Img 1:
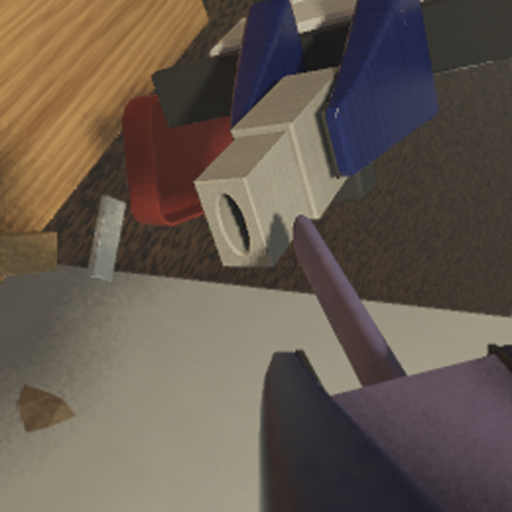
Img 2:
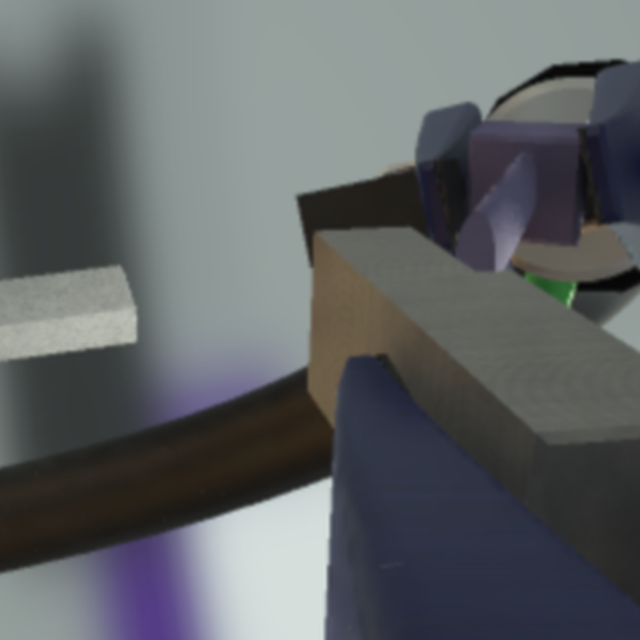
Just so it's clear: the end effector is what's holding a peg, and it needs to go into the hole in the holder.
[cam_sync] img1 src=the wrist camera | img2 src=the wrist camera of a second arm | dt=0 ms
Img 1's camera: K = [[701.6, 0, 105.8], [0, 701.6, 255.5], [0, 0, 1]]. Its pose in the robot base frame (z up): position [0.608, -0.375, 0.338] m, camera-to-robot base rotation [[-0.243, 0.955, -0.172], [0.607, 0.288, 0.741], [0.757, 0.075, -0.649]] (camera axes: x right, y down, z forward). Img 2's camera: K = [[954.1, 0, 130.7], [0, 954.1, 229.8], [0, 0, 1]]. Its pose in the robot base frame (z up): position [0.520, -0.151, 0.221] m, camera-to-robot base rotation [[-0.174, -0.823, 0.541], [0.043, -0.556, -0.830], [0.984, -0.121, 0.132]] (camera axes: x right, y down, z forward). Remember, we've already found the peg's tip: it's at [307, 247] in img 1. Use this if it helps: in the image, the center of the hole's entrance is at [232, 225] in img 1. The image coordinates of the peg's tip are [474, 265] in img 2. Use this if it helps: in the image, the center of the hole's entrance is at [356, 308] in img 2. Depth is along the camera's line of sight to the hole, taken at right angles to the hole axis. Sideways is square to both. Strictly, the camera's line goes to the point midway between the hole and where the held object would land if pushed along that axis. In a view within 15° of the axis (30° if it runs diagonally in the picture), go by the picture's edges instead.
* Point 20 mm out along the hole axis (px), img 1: [186, 280]
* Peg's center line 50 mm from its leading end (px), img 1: [395, 403]
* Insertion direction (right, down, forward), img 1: [0.55, -0.55, 0.63]
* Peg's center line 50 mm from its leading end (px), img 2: [517, 197]
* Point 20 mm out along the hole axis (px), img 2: [308, 259]
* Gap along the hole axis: 2.0 mm
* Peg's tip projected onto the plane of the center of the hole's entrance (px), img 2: [482, 270]
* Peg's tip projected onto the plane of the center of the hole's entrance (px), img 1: [311, 241]

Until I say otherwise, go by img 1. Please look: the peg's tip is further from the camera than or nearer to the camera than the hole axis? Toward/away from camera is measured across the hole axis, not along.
Nearer

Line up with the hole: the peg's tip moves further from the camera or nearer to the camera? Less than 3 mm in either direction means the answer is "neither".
Further

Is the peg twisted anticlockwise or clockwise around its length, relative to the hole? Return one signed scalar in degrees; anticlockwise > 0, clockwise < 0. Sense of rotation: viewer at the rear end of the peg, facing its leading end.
-1

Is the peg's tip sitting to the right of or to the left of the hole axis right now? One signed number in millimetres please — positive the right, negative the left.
14.3

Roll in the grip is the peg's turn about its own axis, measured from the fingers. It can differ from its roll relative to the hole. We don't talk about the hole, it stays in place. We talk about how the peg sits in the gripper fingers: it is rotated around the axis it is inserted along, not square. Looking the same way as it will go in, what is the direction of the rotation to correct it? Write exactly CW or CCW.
CW

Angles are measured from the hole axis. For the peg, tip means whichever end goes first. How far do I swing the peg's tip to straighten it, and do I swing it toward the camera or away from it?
28°, toward the camera

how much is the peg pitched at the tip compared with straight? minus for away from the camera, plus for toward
-28°

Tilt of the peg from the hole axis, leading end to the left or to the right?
Left
